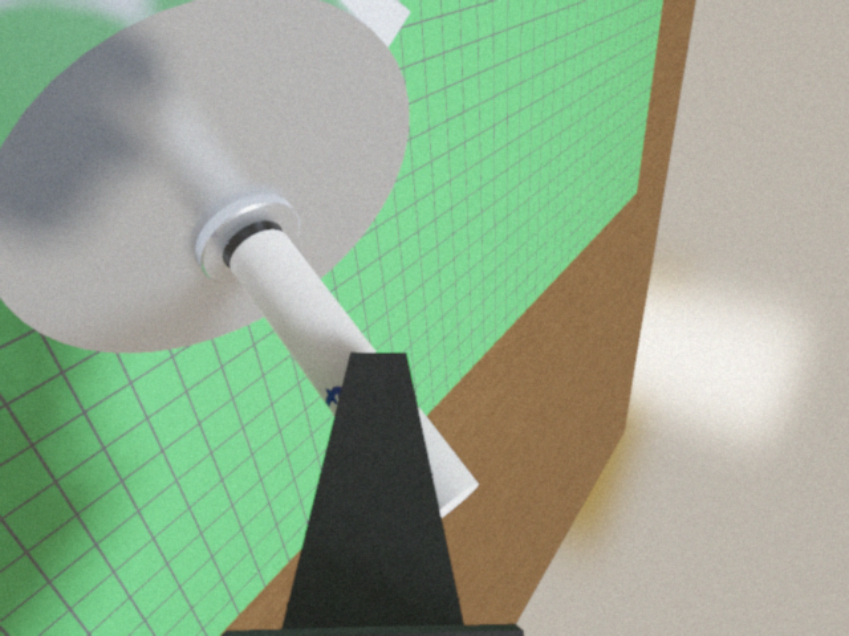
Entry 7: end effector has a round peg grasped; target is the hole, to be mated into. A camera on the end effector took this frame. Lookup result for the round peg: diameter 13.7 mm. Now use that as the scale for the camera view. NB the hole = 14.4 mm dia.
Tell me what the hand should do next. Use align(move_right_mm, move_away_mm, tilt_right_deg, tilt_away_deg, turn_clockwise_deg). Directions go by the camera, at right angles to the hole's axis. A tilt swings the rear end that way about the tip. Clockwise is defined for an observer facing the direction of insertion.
align(0.0, 0.0, 0, 0, 0)
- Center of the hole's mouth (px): x=253, y=246
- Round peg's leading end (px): x=259, y=254
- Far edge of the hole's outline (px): x=264, y=261
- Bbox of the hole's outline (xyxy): [222, 220, 283, 270]
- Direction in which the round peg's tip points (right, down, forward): [-0.60, -0.72, 0.35]
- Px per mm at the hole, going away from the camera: 2.8
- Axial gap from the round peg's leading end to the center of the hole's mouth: 2.7 mm
